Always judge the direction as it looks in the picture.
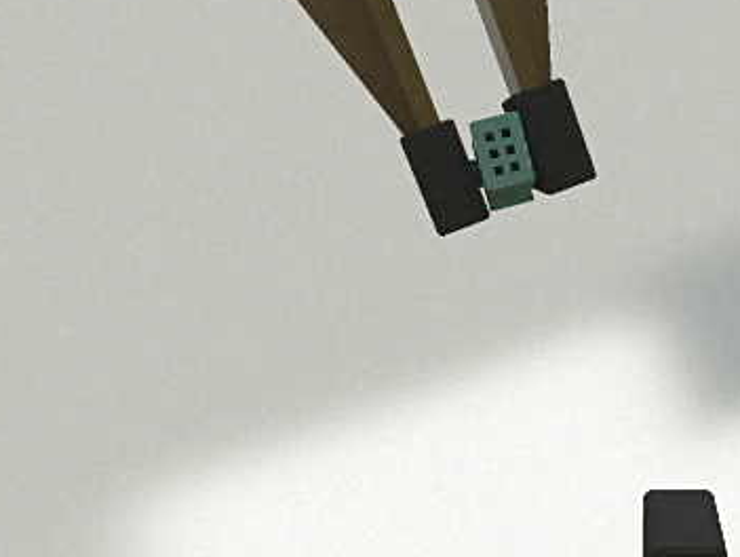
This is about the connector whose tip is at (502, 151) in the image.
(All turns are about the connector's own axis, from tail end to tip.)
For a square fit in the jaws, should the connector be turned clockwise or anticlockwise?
anticlockwise
